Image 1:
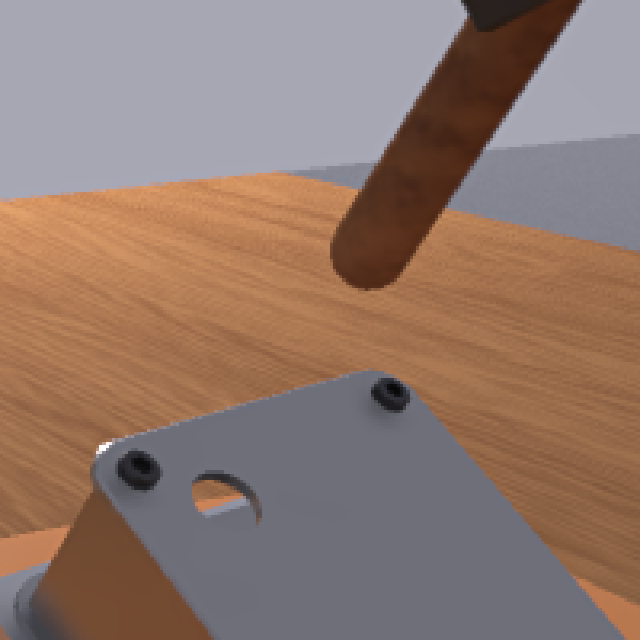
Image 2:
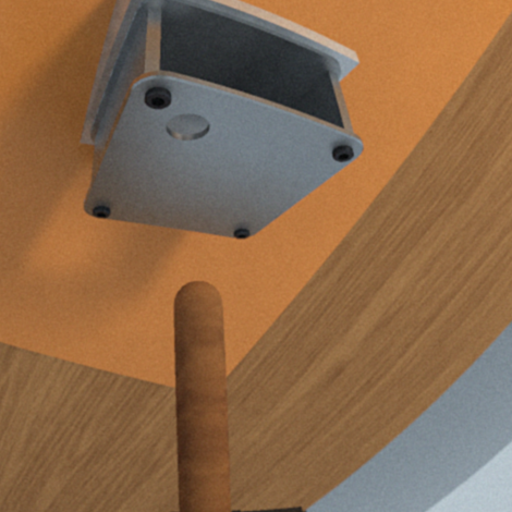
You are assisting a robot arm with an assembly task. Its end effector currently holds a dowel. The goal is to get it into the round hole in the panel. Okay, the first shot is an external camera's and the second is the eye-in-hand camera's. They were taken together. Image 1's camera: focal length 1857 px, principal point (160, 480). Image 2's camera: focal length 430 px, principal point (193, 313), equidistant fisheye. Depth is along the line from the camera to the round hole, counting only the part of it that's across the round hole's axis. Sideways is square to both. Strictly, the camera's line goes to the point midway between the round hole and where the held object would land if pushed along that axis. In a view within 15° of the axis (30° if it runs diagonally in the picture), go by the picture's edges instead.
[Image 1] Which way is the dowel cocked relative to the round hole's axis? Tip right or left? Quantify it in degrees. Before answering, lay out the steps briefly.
Tip at (351, 278)
30 mm back along its center line: (494, 55)
If it were straight, that would be at (494, 55)
The difference has a component of 0.2 px right
At about 10.43 px/mm, that's 0.2 / 10.43 = 0.0 mm
Its tail end leans asin(0.0 / 30) = 0° that way
So: 0°
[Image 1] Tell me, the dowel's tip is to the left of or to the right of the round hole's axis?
left
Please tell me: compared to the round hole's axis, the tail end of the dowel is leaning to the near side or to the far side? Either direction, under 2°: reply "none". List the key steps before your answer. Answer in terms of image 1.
If it were straight, the dowel would be seen about 57° from end-on
It's seen about 57° from end-on
Its tail end leans 57 - 57 = 0°
So: none
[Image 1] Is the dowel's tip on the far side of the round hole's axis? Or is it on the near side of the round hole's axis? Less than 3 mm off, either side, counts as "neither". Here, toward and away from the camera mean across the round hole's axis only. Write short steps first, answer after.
Image 1: tip at (351, 278), round hole at (227, 501)
Image 2: tip at (197, 282), round hole at (187, 127)
Let g be the gap along the axis, d the offset away from image 1's camera, and s the offset to the right in image 1
s ≈ -1.9 mm
In image 1 it looks 27.1 mm out along the axis: 0.75 g + 0.66 d = 27.1
In image 2 it looks 0.9 mm across the axis (right is positive): 1.0 d + 0.08 s = 0.9
Solving: g = 35.2 mm, d = 1.1 mm
So: neither
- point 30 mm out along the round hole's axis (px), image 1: (341, 325)
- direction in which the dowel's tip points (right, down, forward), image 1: [-0.39, 0.64, 0.66]
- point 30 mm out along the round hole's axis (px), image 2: (191, 259)
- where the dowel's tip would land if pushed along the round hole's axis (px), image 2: (192, 121)
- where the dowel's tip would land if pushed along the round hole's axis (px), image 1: (217, 487)
